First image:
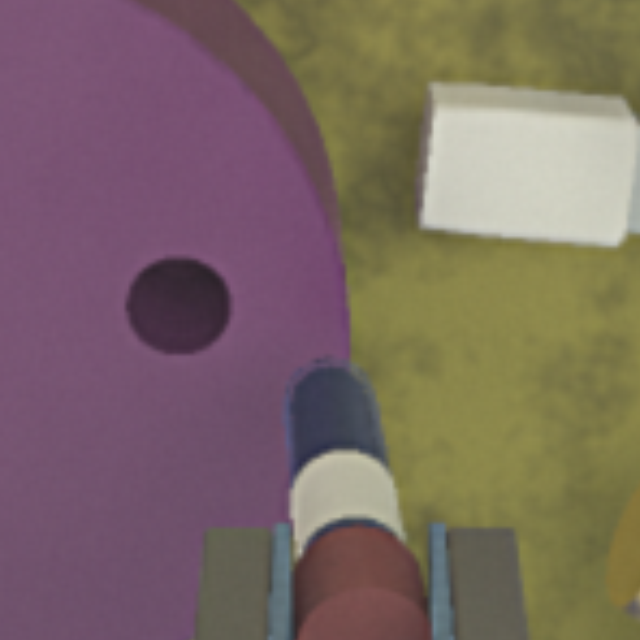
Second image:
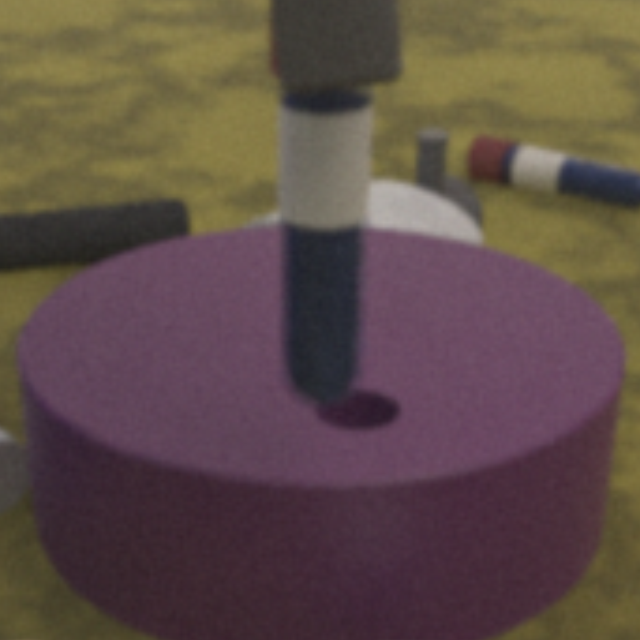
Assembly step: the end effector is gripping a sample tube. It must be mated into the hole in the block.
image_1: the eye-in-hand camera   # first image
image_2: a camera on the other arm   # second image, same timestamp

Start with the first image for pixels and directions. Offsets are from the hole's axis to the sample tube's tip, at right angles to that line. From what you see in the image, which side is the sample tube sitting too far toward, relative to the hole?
The right
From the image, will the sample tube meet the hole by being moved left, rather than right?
Yes
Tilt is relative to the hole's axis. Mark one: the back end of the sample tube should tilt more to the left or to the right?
left
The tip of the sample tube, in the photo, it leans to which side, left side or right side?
left
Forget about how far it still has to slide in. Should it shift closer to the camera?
Yes
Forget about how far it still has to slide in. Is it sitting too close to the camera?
No
